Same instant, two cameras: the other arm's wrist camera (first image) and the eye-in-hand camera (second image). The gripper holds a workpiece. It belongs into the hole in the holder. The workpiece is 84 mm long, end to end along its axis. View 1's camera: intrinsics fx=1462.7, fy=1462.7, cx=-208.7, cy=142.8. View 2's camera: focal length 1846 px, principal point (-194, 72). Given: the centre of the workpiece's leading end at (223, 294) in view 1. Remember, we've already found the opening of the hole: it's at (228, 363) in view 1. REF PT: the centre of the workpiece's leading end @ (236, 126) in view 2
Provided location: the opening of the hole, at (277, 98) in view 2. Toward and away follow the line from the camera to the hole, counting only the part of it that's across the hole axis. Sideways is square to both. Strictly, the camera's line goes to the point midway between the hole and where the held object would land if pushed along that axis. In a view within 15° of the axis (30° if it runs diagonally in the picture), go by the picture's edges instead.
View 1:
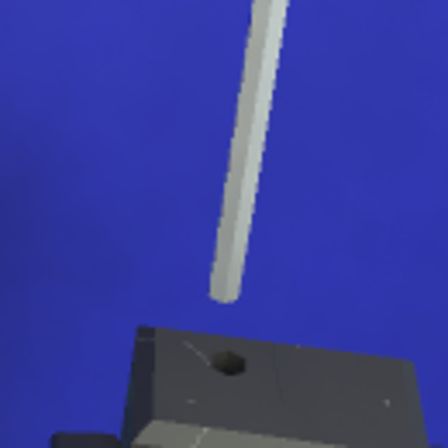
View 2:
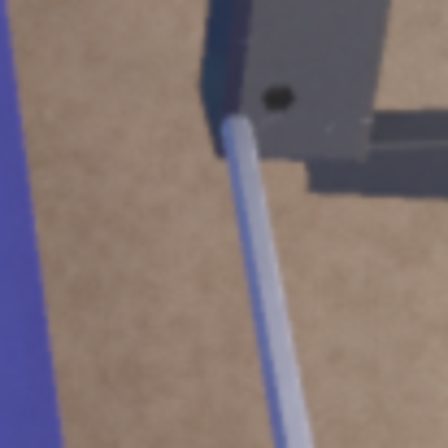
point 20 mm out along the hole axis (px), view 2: (304, 179)
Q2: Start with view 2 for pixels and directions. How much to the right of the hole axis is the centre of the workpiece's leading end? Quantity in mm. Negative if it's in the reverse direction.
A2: -6.0
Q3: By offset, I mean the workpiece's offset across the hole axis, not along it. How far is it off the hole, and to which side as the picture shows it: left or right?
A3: 6.0 mm to the left
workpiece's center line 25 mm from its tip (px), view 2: (255, 236)
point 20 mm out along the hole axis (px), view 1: (255, 229)
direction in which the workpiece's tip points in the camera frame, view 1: [0.03, 0.85, 0.53]
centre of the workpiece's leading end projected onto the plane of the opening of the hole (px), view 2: (230, 106)
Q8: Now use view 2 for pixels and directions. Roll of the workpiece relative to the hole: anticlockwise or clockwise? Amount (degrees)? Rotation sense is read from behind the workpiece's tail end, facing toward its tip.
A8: Hard to tell from this view: probably between 25.0 degrees clockwise and 7.0 degrees anticlockwise. A closer look or another angle would help.
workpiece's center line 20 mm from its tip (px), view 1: (245, 153)
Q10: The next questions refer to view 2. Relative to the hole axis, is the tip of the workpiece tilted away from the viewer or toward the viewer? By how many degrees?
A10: 0.1 degrees toward
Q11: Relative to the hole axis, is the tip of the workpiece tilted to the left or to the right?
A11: right
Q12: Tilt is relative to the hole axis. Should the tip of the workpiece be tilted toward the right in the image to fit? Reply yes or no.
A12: no
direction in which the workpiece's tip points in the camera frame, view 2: [0.11, -0.49, 0.87]
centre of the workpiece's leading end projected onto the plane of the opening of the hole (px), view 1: (216, 327)
